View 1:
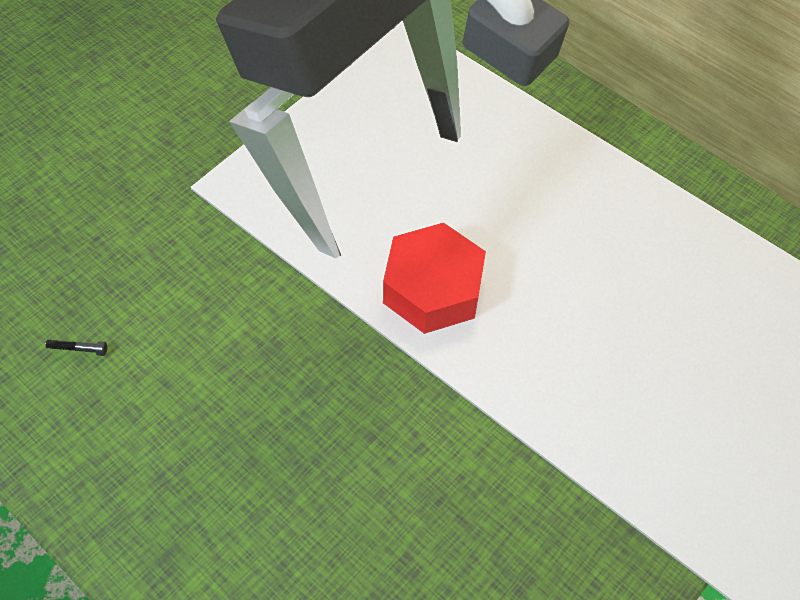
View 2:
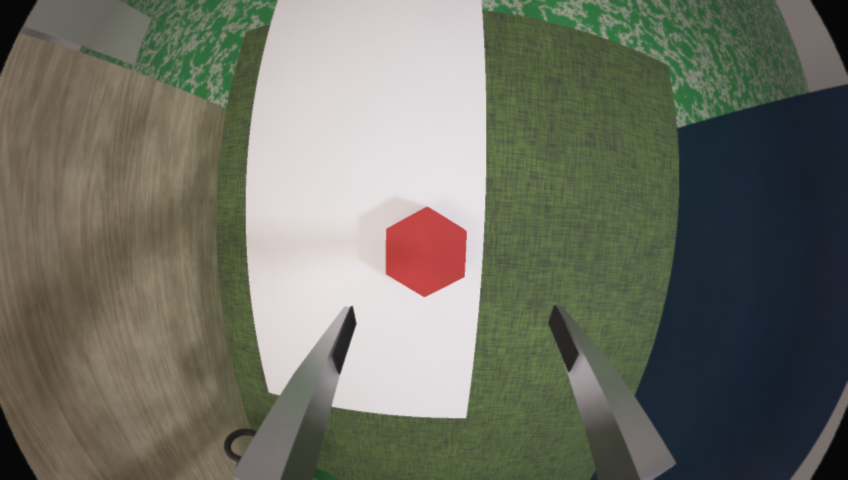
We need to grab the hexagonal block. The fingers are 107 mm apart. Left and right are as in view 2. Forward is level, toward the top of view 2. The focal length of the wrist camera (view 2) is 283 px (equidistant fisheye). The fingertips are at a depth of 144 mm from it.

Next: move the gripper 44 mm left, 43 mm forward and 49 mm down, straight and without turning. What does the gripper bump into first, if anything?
Nothing

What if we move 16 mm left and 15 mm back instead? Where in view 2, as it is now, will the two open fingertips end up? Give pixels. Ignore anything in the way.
[331, 337] and [521, 341]

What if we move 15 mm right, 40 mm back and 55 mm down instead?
[397, 337] and [536, 335]

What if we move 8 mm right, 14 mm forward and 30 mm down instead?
[379, 276] and [547, 276]

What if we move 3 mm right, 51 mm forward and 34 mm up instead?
[333, 223] and [596, 226]

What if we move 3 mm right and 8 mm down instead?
[363, 309] and [550, 309]

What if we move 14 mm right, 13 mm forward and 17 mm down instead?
[385, 283] and [563, 282]

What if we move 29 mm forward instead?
[352, 262] and [555, 263]
